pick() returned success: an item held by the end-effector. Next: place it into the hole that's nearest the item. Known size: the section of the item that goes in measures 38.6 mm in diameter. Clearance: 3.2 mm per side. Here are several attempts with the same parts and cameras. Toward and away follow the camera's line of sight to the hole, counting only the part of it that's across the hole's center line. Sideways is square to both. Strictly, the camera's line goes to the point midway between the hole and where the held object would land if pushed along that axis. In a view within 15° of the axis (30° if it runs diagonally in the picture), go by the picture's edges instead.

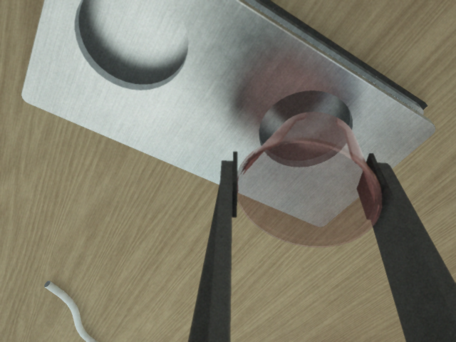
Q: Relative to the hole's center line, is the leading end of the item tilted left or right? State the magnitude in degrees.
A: right, 15.9 degrees
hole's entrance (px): [305, 132]
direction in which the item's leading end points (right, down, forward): [0.29, -0.63, 0.72]

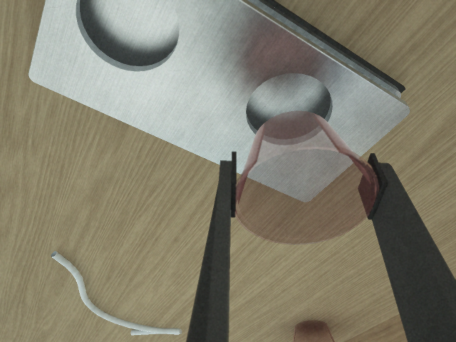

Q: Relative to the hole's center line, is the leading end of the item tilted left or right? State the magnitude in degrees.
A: left, 0.2 degrees
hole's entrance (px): [288, 112]
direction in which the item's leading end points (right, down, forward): [0.02, -0.69, 0.73]

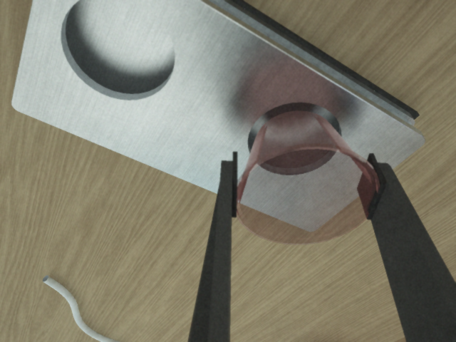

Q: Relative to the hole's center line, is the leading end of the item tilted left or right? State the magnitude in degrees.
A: 0.0 degrees
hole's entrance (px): [294, 141]
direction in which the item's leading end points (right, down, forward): [0.02, -0.69, 0.73]

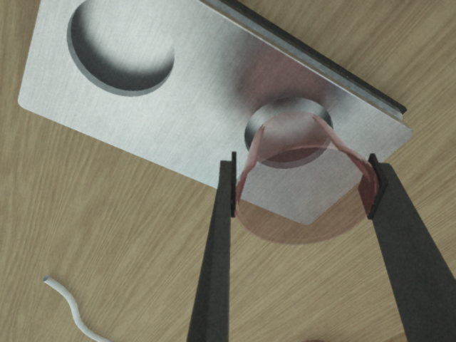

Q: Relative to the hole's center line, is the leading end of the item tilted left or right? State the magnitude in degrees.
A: 0.0 degrees
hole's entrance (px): [288, 135]
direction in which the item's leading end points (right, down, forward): [0.00, -0.67, 0.74]

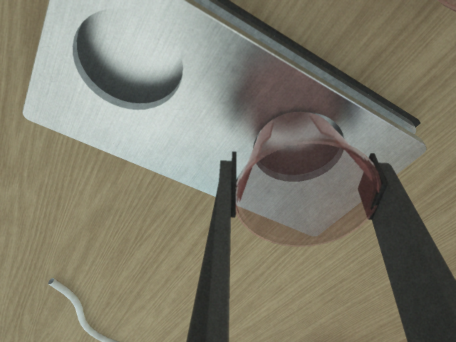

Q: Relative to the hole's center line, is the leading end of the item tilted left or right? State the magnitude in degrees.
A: 0.0 degrees
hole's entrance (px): [298, 149]
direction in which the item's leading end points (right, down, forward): [0.04, -0.64, 0.77]
